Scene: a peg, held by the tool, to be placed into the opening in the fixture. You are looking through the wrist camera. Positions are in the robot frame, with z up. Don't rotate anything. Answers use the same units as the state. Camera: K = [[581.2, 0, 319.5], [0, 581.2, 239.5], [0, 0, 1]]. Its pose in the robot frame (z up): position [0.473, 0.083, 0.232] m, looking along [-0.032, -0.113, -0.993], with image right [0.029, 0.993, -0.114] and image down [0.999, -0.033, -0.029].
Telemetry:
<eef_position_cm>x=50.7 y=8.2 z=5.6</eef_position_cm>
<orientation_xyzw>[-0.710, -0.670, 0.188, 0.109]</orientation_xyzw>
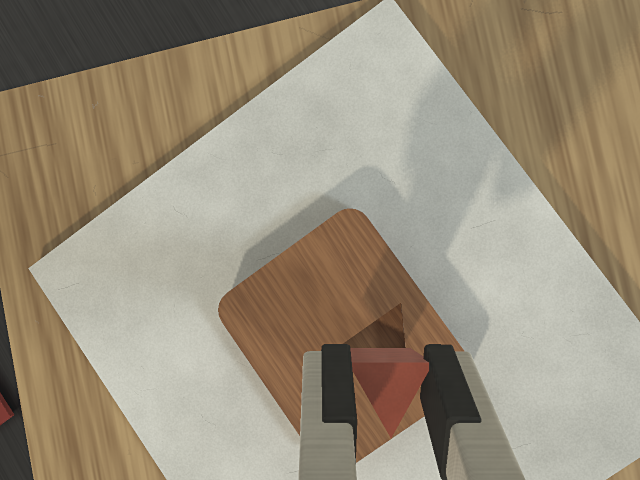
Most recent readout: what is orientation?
[-0.710, -0.670, 0.188, 0.109]
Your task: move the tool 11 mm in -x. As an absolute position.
x=49.6 y=8.2 z=5.6
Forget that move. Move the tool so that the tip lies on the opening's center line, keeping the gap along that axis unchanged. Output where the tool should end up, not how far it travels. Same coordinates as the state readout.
x=50.1 y=8.4 z=5.6
